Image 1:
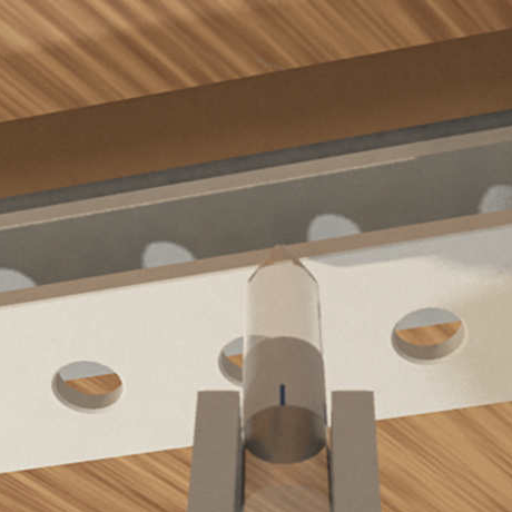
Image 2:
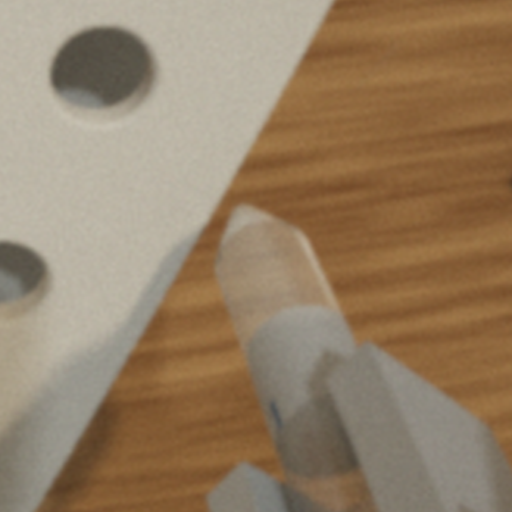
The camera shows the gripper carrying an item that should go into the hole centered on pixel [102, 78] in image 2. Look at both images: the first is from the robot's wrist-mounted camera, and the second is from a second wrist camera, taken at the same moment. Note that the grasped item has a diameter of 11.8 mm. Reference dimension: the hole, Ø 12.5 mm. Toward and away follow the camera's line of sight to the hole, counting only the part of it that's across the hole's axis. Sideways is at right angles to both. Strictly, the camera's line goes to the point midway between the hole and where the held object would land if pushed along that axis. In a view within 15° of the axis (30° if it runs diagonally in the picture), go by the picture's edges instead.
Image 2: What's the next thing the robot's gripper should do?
Shift the item 8.8 mm left and 25.0 mm towards the camera. Then push it straight in.
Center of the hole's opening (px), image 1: (255, 362)
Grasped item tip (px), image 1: (281, 251)
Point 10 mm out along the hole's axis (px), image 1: (254, 402)
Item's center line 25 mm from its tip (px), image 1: (283, 355)
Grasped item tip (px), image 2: (242, 214)
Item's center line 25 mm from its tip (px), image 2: (293, 335)
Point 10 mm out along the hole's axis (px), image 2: (116, 114)
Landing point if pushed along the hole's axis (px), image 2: (240, 210)
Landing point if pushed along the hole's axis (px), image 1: (281, 247)
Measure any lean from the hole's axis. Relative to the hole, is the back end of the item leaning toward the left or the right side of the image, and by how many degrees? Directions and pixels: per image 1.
Toward the right side, 2 degrees
